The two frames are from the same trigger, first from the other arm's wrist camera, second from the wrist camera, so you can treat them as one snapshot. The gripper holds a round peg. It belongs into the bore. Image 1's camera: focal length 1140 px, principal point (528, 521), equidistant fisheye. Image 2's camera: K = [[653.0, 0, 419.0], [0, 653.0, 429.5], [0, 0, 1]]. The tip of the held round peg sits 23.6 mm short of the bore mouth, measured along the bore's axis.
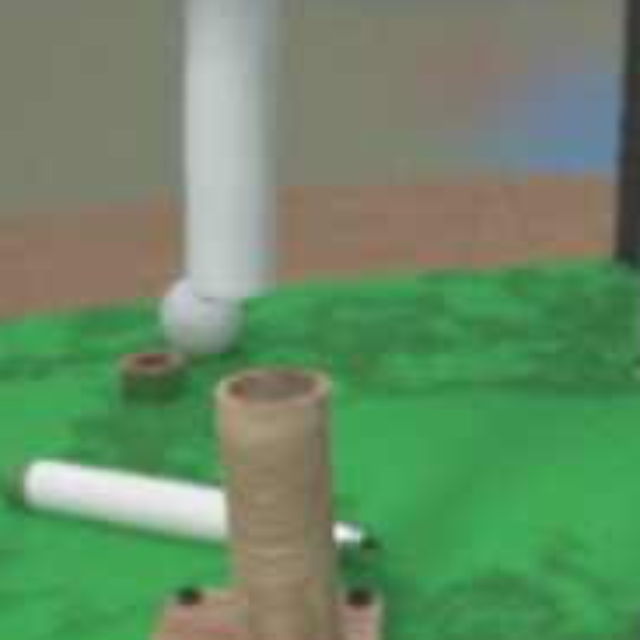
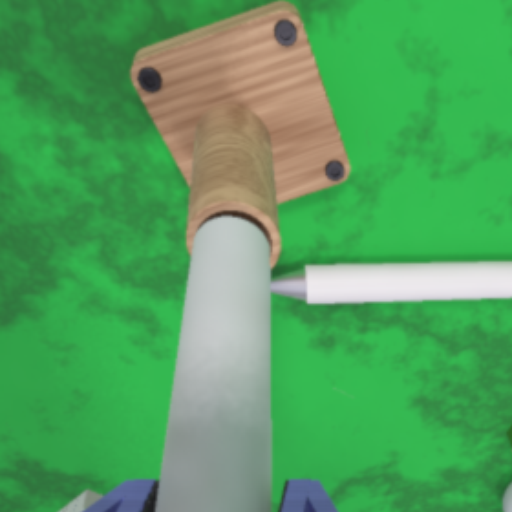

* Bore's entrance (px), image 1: (272, 386)
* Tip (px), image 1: (231, 292)
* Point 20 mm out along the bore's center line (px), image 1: (268, 293)
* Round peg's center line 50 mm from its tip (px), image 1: (232, 32)
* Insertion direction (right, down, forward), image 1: [-0.03, 0.90, 0.44]
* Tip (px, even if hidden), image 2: (232, 248)
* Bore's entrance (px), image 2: (234, 244)
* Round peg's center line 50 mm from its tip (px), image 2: (222, 401)
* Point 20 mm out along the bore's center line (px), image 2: (234, 288)
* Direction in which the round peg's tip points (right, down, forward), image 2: [-0.16, -0.73, 0.67]
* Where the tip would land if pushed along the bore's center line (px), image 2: (232, 197)
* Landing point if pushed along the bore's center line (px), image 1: (238, 406)

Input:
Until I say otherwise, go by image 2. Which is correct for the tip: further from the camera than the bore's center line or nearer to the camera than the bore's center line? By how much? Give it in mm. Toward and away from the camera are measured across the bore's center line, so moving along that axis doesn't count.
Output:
Nearer, 13.3 mm

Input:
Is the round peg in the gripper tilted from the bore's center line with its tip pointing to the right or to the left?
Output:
Right

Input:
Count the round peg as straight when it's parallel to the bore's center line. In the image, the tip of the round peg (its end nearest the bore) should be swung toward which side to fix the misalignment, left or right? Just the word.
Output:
left

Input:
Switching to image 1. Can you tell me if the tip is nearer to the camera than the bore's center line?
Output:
Yes
